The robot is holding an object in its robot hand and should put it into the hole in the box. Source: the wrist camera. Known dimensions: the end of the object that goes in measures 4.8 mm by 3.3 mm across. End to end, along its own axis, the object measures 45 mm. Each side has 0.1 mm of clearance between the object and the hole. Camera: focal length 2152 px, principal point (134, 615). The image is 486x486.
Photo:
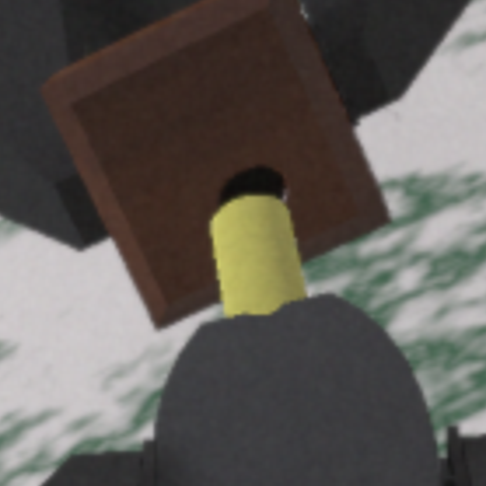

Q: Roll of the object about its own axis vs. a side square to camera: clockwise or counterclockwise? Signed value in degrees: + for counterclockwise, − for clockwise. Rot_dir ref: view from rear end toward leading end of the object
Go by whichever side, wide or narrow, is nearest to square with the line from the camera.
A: +3
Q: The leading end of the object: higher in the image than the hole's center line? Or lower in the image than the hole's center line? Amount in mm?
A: 2 mm higher
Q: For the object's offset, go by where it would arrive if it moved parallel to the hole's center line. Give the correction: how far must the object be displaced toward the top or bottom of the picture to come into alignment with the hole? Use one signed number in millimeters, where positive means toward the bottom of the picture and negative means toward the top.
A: +2 mm
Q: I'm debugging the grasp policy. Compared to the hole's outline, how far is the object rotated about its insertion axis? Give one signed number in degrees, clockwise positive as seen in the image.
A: 12°
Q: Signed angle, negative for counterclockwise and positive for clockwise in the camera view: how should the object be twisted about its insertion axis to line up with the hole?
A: -12°
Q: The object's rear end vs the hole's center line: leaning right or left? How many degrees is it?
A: 6° right
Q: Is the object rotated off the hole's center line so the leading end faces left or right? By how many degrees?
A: 6° left
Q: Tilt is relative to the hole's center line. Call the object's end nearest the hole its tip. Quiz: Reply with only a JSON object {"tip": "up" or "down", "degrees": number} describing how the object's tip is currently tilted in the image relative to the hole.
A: {"tip": "up", "degrees": 18}
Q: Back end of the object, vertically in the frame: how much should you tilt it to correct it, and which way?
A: 18°, up
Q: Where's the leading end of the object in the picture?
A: (249, 219)
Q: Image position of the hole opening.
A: (252, 194)
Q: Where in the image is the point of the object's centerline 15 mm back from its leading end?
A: (273, 343)
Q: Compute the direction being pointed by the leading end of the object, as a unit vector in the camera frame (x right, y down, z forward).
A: [-0.05, -0.61, 0.79]
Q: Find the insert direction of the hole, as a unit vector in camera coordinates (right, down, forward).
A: [0.06, -0.33, 0.94]
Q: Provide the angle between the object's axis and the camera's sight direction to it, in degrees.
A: 28
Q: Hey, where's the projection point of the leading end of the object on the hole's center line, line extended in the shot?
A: (247, 254)
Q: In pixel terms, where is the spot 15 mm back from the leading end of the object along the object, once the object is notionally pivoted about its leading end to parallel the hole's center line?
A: (245, 261)
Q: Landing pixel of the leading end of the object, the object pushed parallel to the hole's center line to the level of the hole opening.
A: (254, 165)
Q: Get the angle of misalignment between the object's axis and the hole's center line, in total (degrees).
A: 19
